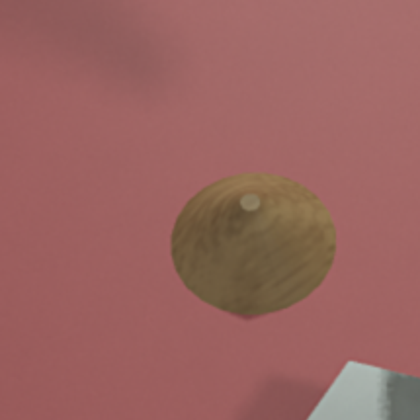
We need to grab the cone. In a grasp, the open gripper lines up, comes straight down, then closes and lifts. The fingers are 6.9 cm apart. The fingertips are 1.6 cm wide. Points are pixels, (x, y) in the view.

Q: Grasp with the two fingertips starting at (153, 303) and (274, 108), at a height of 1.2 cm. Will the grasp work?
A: No.
